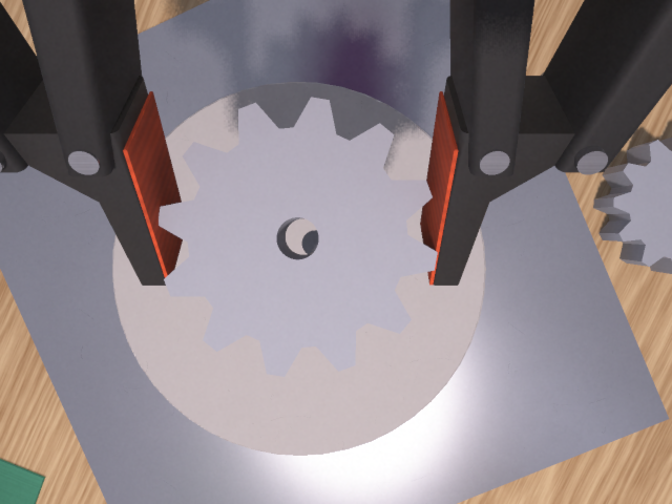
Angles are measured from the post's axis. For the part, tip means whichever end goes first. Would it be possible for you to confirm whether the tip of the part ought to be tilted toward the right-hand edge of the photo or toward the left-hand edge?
It ought to be tilted toward the right-hand edge.
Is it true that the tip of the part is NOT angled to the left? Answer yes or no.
no
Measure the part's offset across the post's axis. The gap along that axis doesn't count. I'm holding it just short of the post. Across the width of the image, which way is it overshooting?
To the right.
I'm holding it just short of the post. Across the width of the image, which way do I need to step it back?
To the left.
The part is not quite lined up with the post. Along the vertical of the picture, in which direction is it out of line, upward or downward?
Upward
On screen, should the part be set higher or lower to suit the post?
lower
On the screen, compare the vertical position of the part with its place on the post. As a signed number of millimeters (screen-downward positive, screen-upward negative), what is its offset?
-2.8 mm
